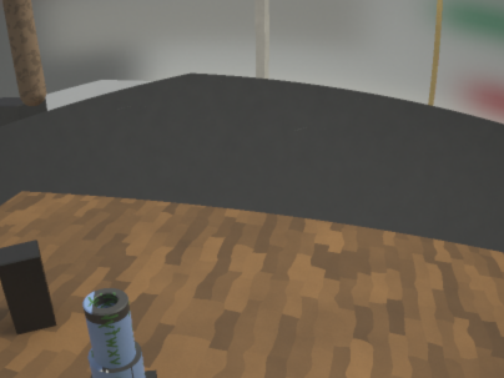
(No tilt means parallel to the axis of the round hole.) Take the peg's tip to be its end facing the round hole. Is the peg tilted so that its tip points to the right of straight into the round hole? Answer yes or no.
yes
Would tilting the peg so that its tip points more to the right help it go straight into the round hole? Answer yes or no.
no
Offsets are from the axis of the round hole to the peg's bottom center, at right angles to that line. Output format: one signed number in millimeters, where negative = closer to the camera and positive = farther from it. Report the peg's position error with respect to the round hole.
-9
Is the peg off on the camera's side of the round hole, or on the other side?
the camera's side
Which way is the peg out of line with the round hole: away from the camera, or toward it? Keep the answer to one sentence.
It is out of line toward the camera.
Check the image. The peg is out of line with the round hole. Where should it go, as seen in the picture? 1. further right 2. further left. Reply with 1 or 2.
1
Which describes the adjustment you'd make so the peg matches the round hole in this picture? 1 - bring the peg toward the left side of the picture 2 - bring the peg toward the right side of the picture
2
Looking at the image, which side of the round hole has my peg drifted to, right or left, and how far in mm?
Left, 10 mm
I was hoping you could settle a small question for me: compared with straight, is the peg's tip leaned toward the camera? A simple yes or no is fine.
Yes
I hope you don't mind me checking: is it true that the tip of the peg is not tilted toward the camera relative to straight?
No
